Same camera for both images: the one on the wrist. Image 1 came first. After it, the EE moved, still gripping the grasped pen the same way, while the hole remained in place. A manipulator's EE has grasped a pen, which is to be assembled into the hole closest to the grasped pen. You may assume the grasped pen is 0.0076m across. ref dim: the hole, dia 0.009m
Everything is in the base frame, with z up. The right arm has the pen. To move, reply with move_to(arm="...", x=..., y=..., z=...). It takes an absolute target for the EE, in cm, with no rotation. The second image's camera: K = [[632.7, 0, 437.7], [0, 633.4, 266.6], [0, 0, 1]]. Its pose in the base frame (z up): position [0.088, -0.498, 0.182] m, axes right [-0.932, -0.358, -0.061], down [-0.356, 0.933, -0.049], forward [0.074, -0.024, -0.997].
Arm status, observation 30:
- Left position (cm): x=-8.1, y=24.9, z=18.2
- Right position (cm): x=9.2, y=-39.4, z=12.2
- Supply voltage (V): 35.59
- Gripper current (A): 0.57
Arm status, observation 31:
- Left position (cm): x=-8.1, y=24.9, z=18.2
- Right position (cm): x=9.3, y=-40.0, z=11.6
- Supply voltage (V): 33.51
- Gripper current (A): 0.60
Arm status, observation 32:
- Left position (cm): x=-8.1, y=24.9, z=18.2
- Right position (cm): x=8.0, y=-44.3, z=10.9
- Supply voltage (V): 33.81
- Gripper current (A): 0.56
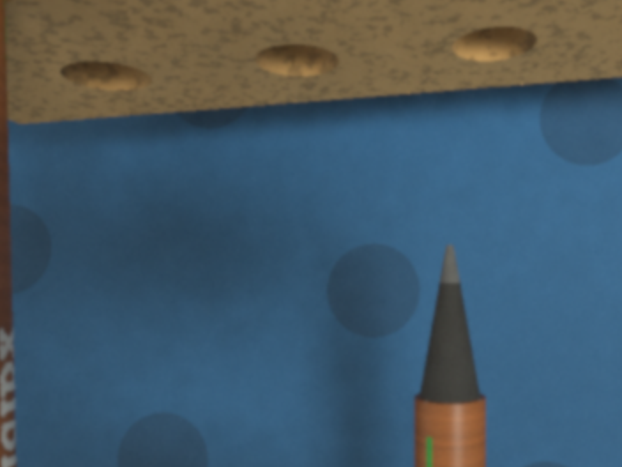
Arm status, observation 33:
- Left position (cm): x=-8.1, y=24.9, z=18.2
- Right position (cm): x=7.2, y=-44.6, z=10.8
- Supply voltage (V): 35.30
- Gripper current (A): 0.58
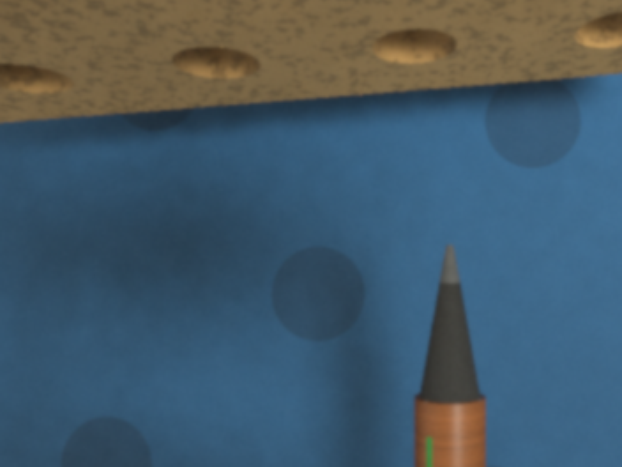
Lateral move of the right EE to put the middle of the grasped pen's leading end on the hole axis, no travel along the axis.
move_to(arm="right", x=7.4, y=-44.5, z=10.9)
